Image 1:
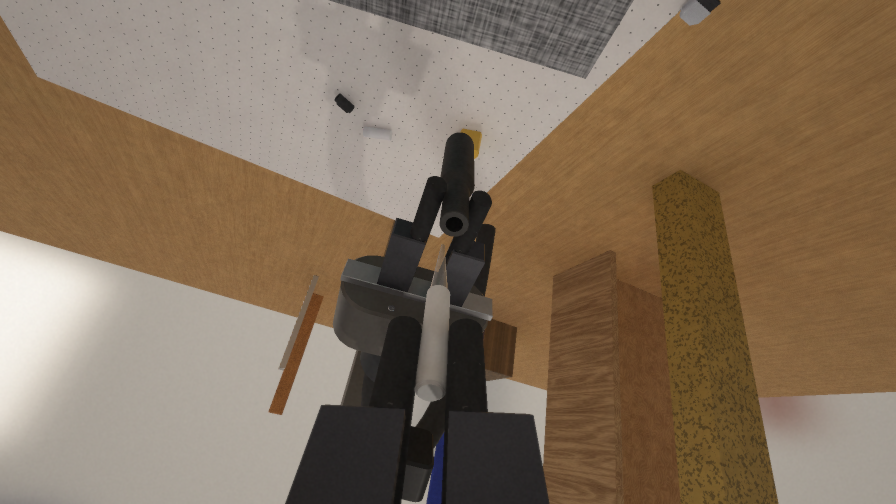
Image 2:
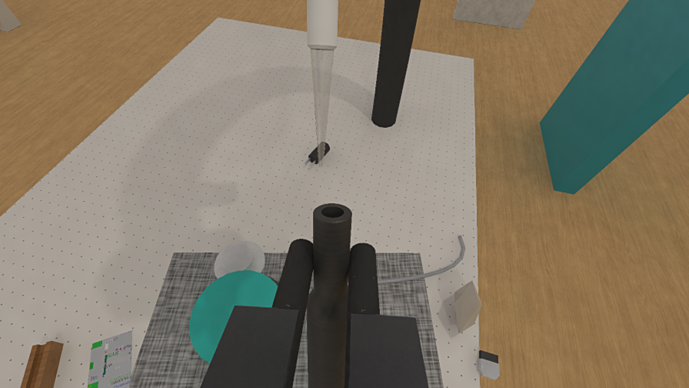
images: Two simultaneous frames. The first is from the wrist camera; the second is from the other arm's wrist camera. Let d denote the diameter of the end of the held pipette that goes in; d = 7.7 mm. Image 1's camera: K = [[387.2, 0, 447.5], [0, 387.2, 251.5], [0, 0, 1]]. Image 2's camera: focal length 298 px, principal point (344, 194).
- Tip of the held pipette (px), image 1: (442, 245)
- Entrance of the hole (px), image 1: (454, 224)
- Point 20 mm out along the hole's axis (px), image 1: (452, 244)
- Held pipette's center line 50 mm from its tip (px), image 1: (437, 309)
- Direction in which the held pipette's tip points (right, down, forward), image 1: [0.03, -0.51, 0.86]
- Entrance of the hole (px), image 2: (332, 211)
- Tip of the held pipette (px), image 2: (320, 166)
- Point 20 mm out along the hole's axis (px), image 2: (333, 165)
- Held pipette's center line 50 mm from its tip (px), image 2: (322, 11)
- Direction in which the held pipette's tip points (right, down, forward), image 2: [-0.04, 0.92, 0.38]
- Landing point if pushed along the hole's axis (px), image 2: (320, 213)
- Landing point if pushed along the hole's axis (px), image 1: (444, 224)

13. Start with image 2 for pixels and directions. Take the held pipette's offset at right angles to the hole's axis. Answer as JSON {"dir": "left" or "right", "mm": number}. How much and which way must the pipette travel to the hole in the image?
{"dir": "right", "mm": 4.8}

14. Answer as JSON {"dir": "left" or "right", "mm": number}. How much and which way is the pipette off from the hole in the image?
{"dir": "left", "mm": 4.8}

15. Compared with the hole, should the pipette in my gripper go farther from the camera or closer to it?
It should go farther from the camera.

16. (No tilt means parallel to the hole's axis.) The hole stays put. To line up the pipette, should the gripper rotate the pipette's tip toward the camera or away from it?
Rotate the tip 3° away from the camera.

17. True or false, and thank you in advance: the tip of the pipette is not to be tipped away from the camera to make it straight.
False

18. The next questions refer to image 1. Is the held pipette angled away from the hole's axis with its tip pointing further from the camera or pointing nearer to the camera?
Further

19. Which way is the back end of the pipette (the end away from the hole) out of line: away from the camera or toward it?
Toward it

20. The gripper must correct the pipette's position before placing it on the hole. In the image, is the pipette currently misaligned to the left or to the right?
To the left
